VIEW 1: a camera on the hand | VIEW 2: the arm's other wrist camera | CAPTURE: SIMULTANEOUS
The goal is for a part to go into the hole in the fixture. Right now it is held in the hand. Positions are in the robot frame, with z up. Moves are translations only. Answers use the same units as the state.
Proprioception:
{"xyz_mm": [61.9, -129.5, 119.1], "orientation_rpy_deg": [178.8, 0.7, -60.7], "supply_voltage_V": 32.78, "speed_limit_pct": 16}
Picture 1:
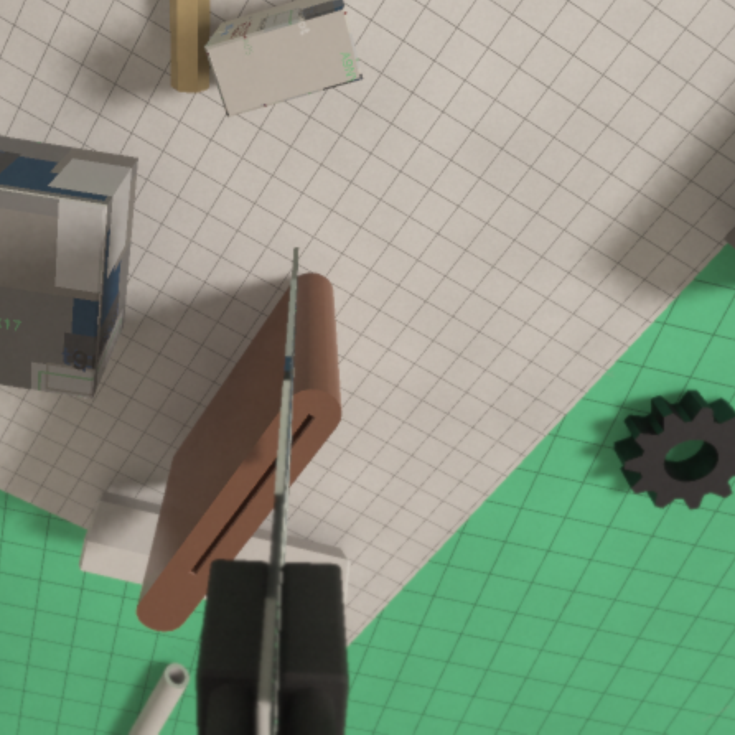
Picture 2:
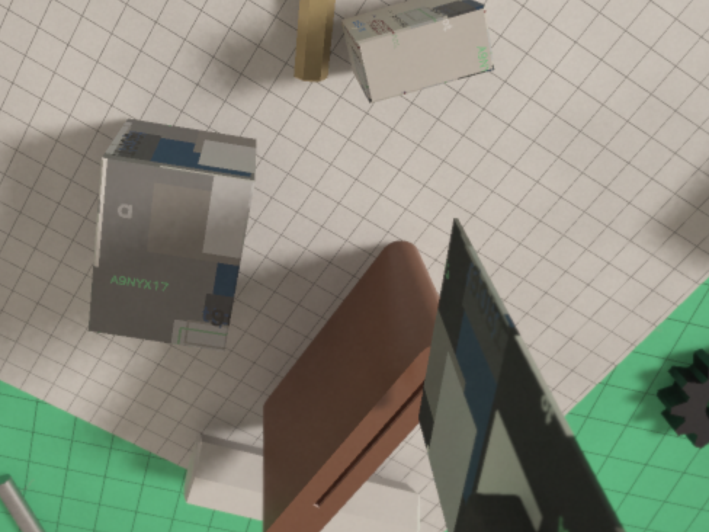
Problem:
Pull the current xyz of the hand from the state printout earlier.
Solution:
[61.9, -129.5, 119.1]
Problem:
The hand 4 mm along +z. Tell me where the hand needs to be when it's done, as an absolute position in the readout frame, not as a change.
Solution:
[61.9, -129.5, 123.1]
